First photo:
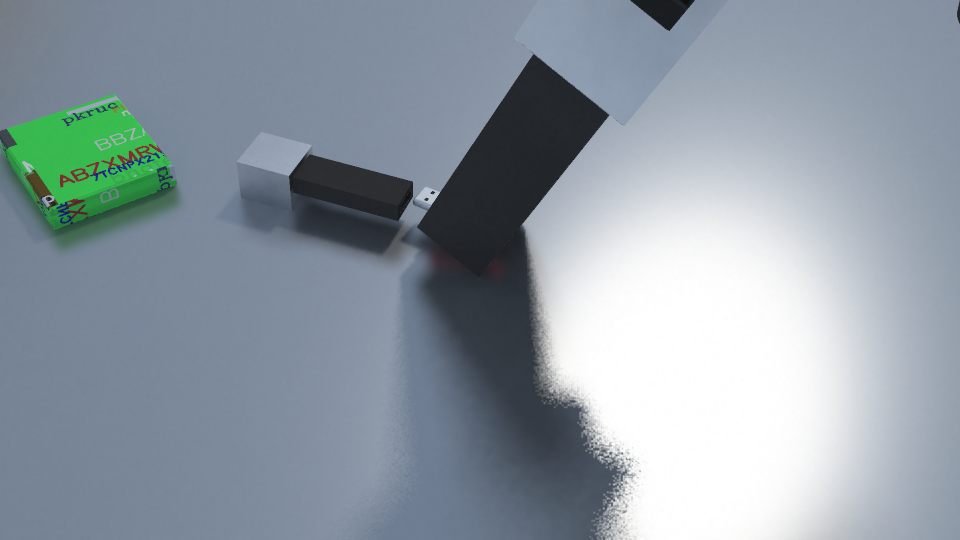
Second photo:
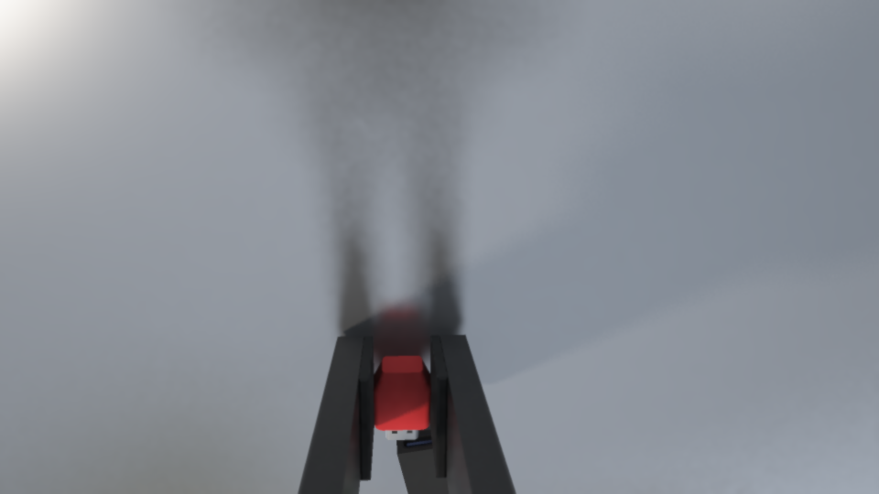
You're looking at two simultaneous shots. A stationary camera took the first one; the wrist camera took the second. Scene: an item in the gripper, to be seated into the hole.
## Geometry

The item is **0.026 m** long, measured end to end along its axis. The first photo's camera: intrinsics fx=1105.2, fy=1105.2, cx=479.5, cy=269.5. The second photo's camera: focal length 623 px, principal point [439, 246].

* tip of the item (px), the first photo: [419, 195]
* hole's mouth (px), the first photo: [405, 201]
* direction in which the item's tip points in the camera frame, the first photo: [-0.88, -0.36, 0.31]
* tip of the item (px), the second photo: [402, 436]
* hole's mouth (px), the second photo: [419, 440]
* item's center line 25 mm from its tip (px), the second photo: [402, 367]
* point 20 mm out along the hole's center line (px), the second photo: [407, 388]
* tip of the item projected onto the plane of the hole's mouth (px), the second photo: [403, 443]
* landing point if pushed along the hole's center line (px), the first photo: [410, 193]

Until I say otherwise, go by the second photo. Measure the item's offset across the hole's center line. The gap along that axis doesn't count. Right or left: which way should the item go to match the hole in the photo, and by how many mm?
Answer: Right, 3.9 mm

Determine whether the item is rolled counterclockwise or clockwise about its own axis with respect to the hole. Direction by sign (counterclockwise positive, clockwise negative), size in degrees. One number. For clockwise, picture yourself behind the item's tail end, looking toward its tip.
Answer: -2

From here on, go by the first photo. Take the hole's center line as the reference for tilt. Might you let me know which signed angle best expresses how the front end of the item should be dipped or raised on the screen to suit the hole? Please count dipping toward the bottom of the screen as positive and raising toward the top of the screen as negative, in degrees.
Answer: +6°

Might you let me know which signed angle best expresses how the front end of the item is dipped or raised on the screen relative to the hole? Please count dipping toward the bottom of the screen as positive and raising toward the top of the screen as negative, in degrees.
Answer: -6°
